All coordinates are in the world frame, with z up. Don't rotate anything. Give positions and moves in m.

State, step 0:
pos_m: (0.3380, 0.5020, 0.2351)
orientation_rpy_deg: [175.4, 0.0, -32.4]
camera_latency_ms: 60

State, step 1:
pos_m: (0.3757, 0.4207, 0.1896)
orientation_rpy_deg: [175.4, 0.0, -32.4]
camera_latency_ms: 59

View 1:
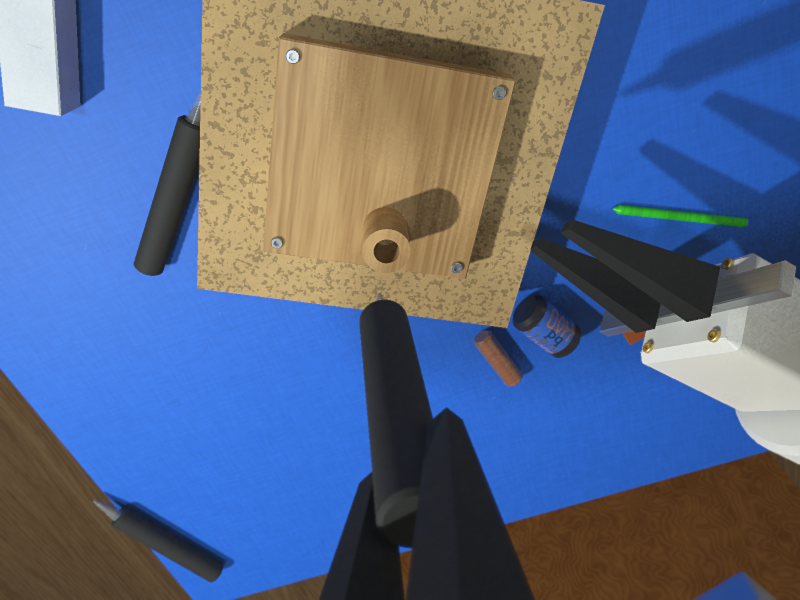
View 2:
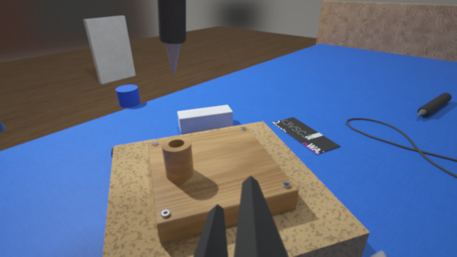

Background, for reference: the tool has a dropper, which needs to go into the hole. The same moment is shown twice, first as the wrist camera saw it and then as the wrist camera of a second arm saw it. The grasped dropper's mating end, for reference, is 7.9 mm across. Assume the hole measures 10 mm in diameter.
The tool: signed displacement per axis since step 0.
(0.0377, -0.0813, -0.0455)
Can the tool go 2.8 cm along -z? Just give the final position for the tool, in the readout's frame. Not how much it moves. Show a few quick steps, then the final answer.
Now at (0.3757, 0.4207, 0.1896)
Move by (0.0000, 0.0000, -0.0280)
x: 0.3757 + 0.0000 = 0.3757
y: 0.4207 + 0.0000 = 0.4207
z: 0.1896 - 0.0280 = 0.1616
Final answer: (0.3757, 0.4207, 0.1616)
